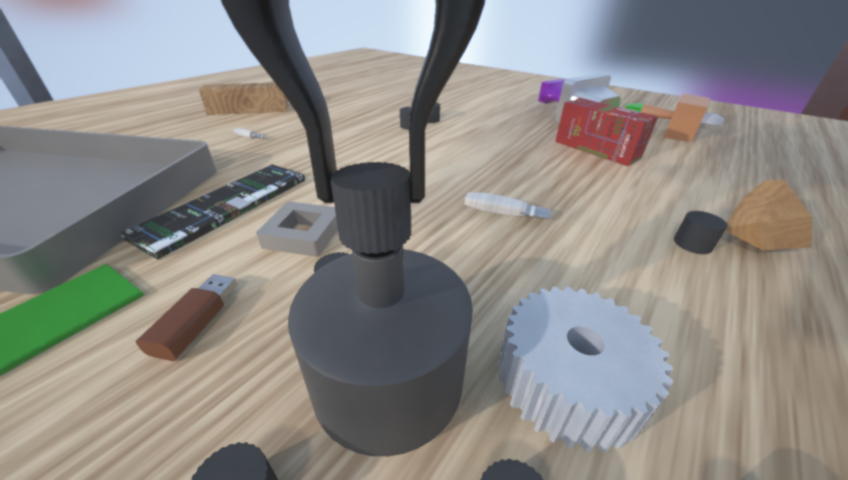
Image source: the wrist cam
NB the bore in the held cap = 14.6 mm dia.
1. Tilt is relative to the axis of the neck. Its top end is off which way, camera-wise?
Away from the camera.
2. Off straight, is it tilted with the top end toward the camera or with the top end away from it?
Top away
